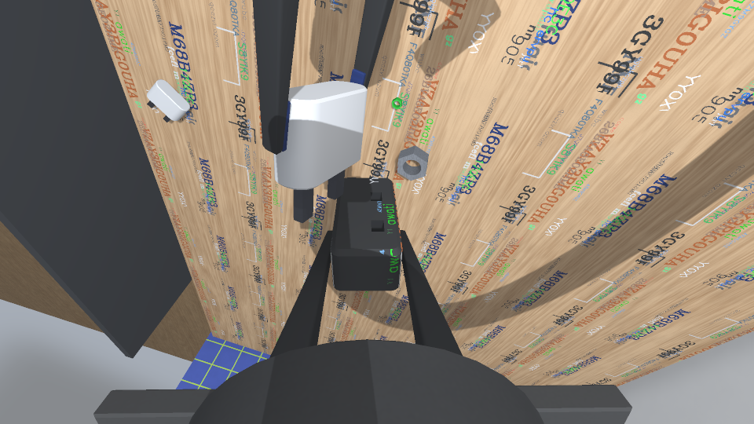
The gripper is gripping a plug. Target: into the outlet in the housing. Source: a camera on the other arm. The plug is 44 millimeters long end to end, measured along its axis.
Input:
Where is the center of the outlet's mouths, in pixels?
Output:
(376, 210)
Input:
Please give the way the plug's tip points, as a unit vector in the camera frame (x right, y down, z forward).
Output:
[-0.11, 0.85, 0.51]
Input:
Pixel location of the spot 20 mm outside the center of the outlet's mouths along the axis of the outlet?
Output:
(377, 167)
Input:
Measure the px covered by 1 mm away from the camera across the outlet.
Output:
1.3
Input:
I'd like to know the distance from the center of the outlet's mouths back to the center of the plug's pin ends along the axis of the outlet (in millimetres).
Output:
6.6
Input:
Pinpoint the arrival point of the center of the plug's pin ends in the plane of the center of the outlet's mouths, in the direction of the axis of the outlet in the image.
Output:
(321, 220)
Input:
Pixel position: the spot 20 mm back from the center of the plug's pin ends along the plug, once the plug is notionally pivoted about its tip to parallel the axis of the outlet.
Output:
(315, 160)
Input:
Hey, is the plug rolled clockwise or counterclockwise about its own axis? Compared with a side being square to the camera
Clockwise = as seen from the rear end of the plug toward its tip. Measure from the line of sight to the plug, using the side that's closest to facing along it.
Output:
Clockwise
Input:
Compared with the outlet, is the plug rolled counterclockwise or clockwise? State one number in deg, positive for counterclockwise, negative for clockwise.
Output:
-27
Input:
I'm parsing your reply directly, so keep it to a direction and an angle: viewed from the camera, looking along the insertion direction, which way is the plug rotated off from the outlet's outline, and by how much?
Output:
clockwise 27°
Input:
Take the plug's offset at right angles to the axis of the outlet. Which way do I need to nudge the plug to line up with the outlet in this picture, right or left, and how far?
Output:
Right, 22.8 mm
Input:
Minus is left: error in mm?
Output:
-22.8 mm
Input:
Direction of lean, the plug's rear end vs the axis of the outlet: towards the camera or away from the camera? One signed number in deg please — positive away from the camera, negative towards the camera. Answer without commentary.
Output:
4
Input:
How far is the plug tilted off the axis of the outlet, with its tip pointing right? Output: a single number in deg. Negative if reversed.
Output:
-6
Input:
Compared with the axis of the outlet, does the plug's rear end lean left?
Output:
No
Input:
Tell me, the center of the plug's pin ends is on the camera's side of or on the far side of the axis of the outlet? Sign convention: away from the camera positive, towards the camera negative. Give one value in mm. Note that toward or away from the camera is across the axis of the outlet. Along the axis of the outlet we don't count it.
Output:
-6.1
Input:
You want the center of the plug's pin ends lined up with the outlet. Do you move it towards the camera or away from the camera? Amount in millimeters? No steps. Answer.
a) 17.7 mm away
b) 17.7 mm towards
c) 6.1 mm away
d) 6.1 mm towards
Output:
c
